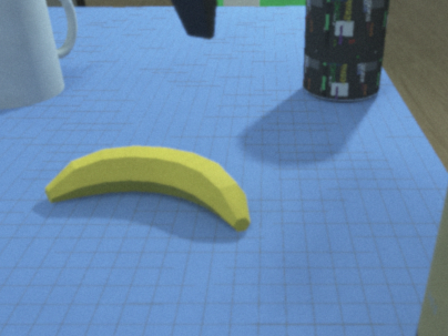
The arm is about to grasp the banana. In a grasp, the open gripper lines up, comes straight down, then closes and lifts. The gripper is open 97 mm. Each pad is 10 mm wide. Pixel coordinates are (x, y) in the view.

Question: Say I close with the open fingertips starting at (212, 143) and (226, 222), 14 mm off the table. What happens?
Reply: It slips out of the fingers as they lift.
